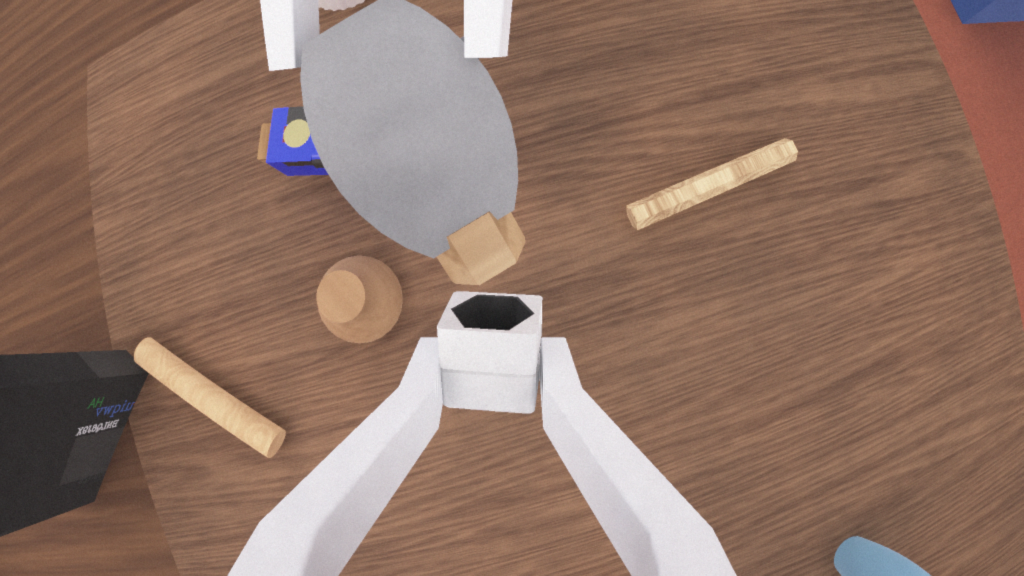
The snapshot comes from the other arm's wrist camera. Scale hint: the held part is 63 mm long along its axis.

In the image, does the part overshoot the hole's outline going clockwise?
No.
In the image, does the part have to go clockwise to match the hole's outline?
Yes.
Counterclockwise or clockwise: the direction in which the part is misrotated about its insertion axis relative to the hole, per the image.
counterclockwise
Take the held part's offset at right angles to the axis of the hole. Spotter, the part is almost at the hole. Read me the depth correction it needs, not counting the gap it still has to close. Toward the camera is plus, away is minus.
-3.6 mm
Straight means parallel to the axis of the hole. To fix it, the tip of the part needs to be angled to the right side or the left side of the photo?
It needs to be angled to the left side.
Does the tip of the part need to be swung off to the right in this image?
No.
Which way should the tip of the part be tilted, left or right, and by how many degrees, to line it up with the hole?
Left, 28 degrees
